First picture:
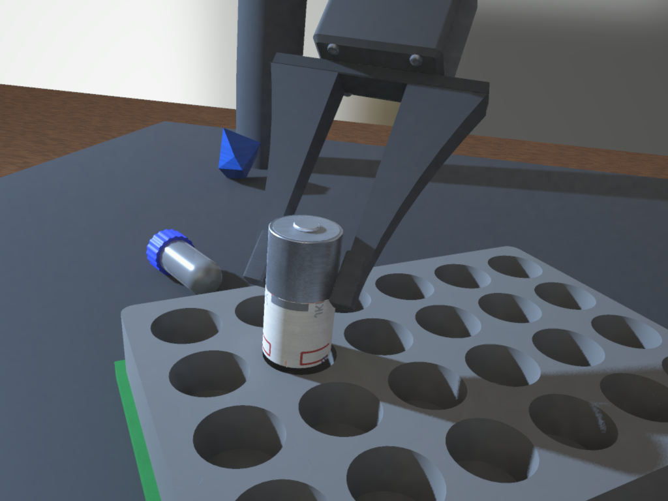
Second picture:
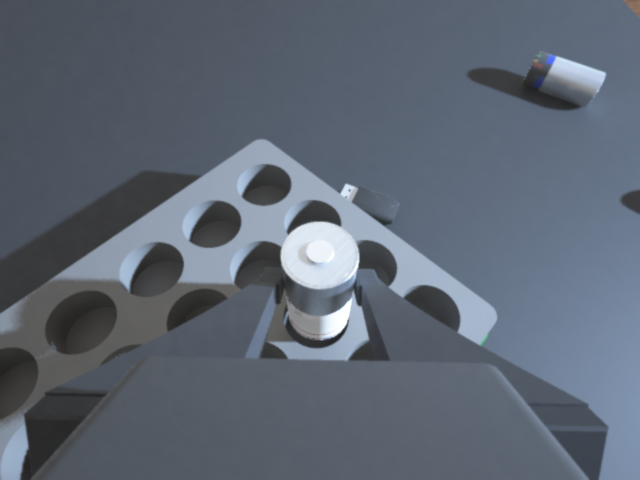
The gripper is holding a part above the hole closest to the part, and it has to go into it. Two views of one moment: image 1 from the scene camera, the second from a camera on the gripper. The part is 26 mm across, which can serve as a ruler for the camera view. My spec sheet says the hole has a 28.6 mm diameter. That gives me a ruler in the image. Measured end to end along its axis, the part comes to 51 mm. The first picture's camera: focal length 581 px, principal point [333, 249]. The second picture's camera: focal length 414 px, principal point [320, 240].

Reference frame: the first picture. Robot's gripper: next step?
Shift the part 1.3 mm right and 0.9 mm to the far side. Then push it straight in.
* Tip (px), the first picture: [296, 348]
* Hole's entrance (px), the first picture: [299, 352]
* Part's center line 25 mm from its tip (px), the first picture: [301, 290]
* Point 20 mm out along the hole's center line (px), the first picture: [301, 307]
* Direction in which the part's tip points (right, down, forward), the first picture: [-0.09, 0.91, 0.40]
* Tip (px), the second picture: [318, 311]
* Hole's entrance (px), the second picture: [316, 316]
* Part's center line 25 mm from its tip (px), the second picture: [319, 286]
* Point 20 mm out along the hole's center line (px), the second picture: [318, 297]
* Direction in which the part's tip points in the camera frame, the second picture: [-0.01, 0.53, 0.85]
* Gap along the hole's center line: 2.4 mm
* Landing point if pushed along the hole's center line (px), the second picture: [318, 313]
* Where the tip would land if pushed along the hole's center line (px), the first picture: [296, 354]
